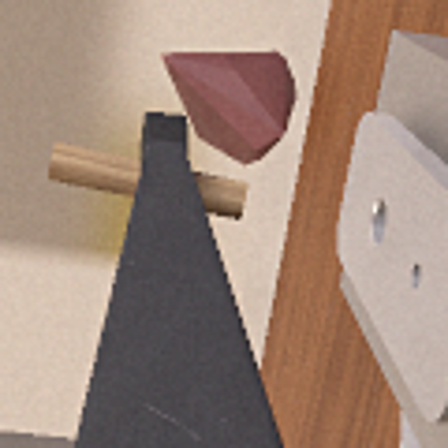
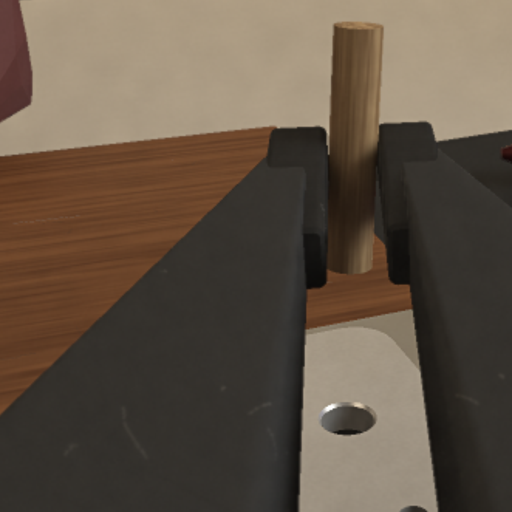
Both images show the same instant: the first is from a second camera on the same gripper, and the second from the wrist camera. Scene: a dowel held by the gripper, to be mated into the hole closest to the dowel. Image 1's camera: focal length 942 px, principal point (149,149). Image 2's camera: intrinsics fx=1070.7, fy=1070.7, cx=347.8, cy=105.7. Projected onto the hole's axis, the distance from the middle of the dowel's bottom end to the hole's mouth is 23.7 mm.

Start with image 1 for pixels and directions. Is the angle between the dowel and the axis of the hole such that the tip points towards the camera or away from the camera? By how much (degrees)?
Towards, 1°

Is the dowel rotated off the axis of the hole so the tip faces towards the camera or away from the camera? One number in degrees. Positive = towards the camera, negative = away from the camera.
1

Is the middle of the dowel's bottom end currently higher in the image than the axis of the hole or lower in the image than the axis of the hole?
Higher

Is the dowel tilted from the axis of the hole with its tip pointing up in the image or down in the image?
Down

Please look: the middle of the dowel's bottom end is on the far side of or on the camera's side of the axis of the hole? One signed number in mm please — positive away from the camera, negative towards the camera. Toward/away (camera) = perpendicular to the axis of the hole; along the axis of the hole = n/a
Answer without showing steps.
0

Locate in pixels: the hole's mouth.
(378,222)

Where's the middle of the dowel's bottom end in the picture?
(243,201)

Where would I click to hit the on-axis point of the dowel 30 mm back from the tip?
(72,164)

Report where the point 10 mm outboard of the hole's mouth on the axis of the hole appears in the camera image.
(321,215)

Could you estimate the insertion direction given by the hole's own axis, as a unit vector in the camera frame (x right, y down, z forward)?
[0.99, 0.13, 0.05]

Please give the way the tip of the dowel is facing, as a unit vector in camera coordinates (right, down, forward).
[0.98, 0.21, 0.02]

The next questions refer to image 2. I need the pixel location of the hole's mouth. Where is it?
(347,418)

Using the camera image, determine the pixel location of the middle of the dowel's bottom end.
(348,265)

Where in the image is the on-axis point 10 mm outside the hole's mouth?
(346,356)

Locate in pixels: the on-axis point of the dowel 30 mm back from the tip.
(357,51)

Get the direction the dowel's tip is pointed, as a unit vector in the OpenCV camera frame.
[-0.04, 0.98, 0.22]

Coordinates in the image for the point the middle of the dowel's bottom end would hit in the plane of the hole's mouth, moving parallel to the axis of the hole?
(349,415)

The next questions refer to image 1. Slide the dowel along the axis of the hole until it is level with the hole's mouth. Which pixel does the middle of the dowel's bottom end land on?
(378,218)
